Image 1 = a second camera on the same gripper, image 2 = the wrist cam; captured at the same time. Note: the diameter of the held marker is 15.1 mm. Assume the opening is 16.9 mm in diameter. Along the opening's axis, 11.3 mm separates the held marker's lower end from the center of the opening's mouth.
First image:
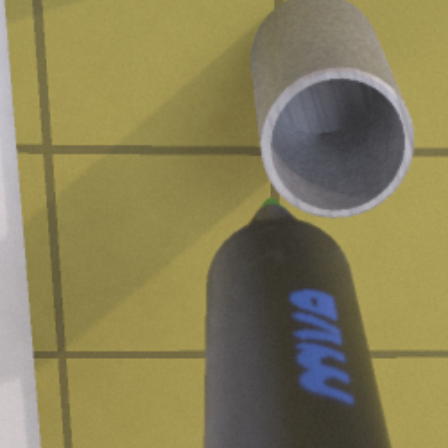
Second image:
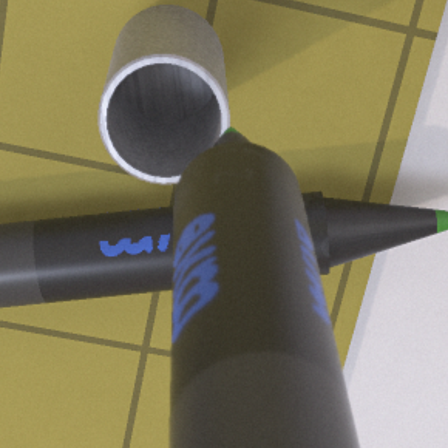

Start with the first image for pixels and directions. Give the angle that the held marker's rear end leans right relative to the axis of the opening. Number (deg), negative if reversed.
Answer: 0
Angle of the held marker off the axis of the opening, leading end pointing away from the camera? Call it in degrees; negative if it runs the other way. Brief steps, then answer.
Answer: If it were straight, the held marker would be seen about 21° from end-on
It's seen about 18° from end-on
Its rear end leans 21 - 18 = 3° towards the camera, so its leading end points away from the camera
So: 3
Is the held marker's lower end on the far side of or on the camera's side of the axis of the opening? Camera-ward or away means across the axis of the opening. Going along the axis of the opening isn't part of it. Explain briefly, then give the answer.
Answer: The first image: leading end at (270, 203), opening at (338, 146)
The second image: leading end at (230, 132), opening at (164, 121)
Let g be the gap along the axis, d the offset away from the first image's camera, and s the offset to the right in the first image
s ≈ -9.4 mm
In the first image it looks 4.3 mm out along the axis: 0.33 g + 0.94 d + 0.08 s = 4.3
In the second image it looks 0.6 mm out along the axis: 0.26 g - 0.96 d + 0.1 s = 0.6
Solving: g = 11.2 mm, d = 1.4 mm
So: Far side
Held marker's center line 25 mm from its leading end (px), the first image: (278, 281)
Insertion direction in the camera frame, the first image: [-0.07, -0.54, 0.84]
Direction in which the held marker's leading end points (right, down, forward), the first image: [-0.06, -0.50, 0.86]
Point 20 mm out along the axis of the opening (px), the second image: (161, 161)
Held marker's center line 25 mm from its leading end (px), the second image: (237, 197)
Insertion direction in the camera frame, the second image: [-0.05, -0.47, 0.88]
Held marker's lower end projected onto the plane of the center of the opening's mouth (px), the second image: (228, 111)
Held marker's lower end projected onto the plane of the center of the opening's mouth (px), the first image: (266, 171)
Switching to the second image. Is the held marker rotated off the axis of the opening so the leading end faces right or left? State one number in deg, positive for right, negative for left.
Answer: 0
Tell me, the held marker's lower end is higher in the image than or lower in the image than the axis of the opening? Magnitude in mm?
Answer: 1.4 mm higher
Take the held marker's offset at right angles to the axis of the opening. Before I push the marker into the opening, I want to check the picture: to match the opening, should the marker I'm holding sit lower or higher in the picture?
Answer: lower
